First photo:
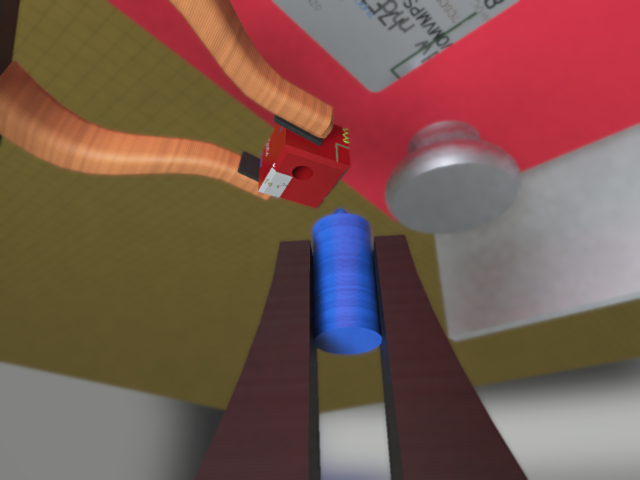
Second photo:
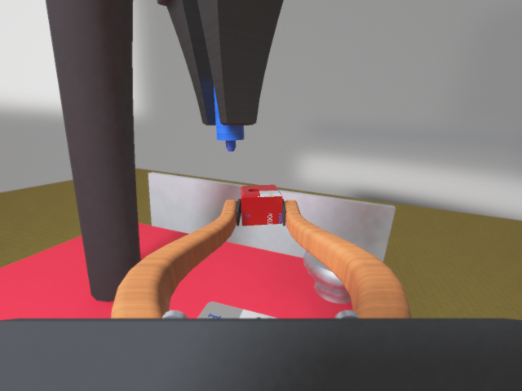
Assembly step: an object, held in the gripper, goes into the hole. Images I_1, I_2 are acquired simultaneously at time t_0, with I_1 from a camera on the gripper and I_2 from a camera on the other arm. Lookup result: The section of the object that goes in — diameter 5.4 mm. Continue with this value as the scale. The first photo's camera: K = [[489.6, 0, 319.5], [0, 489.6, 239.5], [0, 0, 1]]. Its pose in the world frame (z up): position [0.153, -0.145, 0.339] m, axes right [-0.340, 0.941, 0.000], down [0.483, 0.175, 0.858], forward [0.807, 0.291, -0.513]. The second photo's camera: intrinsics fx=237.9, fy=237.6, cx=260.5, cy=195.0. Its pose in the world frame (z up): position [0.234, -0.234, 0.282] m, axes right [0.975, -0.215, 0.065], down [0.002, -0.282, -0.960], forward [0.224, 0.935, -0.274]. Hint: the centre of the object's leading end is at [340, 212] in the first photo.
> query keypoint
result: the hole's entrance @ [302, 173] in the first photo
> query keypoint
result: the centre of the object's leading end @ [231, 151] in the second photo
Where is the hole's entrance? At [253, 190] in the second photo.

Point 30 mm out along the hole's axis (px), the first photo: [302, 260]
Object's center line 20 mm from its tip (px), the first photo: [344, 280]
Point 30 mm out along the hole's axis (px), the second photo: [252, 133]
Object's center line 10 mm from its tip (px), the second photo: [230, 131]
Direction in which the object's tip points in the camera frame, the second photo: [0.01, 0.96, 0.29]
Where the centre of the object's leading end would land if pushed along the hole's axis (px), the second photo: [232, 188]
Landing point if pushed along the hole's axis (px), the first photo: [337, 153]

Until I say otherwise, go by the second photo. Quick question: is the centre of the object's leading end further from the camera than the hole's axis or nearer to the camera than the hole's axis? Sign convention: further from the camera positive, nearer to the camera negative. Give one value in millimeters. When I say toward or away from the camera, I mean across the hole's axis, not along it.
5.1

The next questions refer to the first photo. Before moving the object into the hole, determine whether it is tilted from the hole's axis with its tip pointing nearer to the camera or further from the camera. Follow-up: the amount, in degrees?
0°
